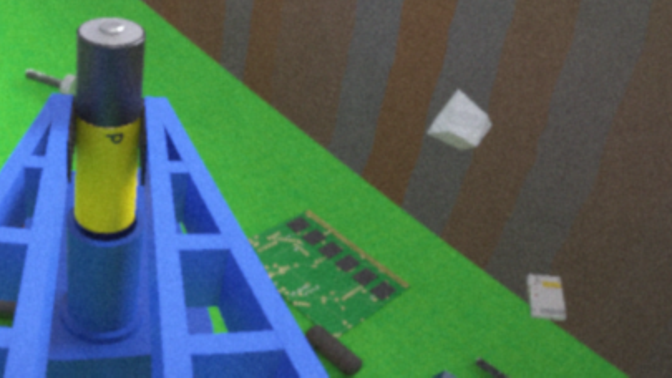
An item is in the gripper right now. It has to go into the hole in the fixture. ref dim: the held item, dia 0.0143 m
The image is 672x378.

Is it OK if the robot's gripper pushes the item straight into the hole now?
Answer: Yes. It's lined up and straight, so guide it straight in.
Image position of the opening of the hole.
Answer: [105, 220]
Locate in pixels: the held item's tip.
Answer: [104, 214]
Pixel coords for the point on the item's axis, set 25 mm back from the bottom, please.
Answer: [107, 131]
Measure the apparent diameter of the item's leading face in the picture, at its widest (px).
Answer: 59
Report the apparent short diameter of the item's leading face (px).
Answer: 38
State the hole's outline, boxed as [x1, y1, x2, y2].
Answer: [73, 200, 137, 241]
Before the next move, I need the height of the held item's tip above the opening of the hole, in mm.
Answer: 1.9
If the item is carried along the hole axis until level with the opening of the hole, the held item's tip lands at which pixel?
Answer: [104, 219]
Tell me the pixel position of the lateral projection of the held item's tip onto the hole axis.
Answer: [105, 214]
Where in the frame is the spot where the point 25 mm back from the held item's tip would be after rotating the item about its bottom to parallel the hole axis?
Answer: [107, 131]
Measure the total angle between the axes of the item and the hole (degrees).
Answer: 0
